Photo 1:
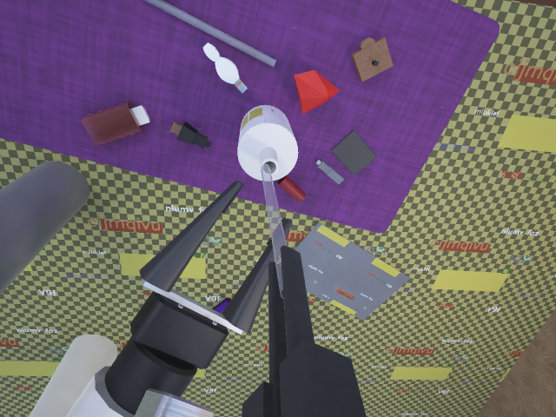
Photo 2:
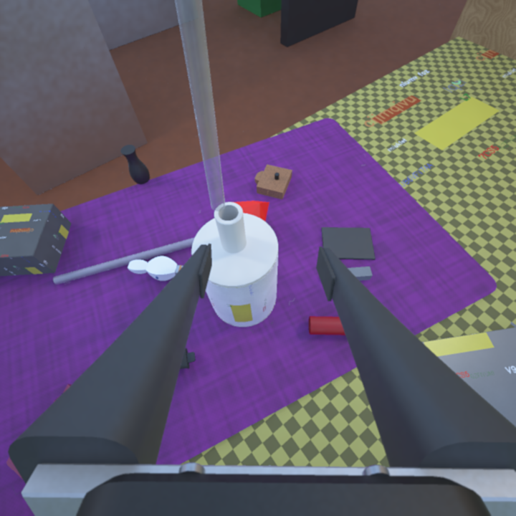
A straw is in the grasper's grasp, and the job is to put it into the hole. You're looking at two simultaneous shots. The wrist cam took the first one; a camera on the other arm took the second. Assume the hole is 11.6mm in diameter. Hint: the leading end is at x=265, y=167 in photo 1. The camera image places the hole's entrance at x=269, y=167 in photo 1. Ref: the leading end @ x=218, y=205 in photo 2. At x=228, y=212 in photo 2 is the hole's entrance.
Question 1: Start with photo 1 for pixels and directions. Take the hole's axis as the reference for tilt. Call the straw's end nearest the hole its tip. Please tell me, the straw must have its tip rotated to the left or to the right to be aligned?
To the right.
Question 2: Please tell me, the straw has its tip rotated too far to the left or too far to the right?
Too far to the left.
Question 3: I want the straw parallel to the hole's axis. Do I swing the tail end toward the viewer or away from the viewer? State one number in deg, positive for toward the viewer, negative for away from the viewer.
2
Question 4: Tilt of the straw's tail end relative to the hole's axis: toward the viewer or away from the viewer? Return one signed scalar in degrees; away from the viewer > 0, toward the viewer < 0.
2
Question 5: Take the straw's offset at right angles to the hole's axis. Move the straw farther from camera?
Yes
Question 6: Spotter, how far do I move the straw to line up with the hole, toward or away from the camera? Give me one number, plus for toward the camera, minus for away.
-3 mm
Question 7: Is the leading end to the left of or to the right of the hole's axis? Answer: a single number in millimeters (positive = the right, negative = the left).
-4
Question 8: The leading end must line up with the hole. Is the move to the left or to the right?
right
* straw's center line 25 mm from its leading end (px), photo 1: x=267, y=181
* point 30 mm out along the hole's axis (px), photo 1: x=271, y=182
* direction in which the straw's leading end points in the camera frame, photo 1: [-0.11, -0.51, 0.85]
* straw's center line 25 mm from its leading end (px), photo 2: x=213, y=171
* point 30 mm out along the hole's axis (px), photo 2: x=220, y=173
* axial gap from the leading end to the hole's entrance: 7 mm
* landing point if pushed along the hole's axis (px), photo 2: x=220, y=213
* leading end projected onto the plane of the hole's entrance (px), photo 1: x=265, y=164
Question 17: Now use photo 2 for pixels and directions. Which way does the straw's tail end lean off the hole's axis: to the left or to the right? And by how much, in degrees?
right, 3°
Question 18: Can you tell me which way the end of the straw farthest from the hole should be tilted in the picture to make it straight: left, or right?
Left
